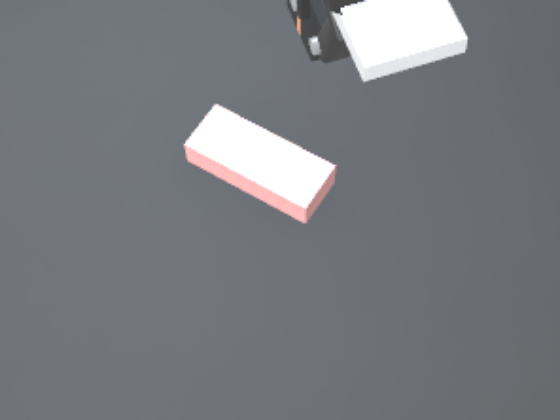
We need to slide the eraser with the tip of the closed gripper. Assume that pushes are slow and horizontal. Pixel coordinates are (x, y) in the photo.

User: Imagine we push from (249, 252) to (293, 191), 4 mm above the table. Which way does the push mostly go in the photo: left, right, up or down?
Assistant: up

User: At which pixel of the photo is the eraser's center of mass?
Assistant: (260, 163)

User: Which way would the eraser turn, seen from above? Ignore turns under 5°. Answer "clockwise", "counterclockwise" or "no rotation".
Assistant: counterclockwise
